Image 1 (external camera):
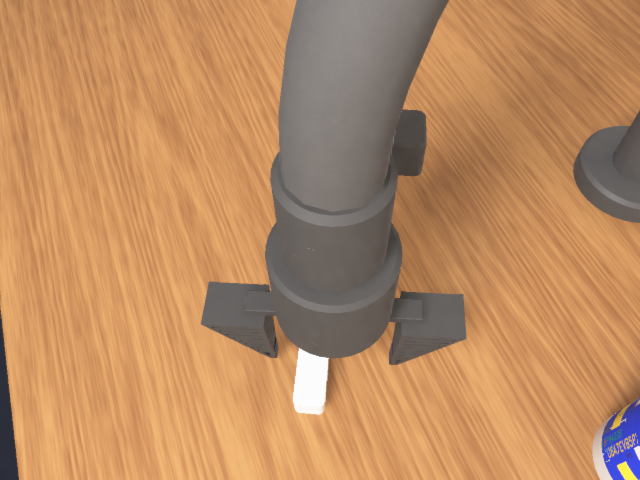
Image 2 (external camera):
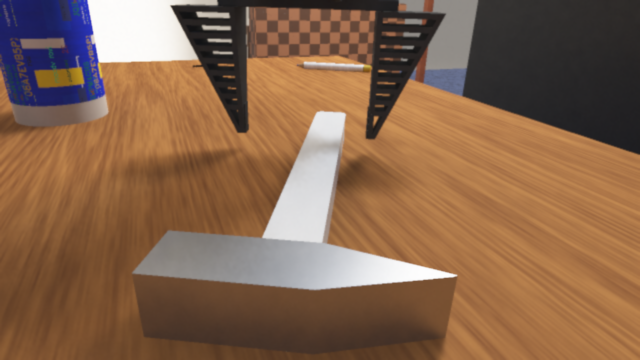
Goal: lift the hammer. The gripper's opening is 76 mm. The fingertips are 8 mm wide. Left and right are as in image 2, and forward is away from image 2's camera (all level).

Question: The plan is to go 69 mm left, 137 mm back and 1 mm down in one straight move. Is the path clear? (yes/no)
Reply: no
